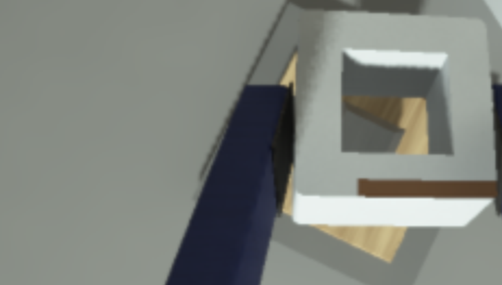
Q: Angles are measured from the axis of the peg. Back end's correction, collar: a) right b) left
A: b
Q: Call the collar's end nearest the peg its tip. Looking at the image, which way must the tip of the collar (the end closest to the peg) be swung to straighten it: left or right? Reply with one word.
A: right
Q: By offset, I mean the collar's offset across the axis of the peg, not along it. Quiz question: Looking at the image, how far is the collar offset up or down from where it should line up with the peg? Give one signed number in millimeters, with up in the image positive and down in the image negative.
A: -1.5 mm
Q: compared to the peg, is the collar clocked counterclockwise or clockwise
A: counterclockwise
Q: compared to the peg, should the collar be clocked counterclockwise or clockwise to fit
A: clockwise
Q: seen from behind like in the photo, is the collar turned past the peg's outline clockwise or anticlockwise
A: anticlockwise
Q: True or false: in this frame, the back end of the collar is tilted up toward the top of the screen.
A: True
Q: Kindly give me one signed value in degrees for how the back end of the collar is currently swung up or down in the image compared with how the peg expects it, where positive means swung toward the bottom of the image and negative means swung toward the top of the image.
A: -16°
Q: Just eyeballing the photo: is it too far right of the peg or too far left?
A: It's too far right.
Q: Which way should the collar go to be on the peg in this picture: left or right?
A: left
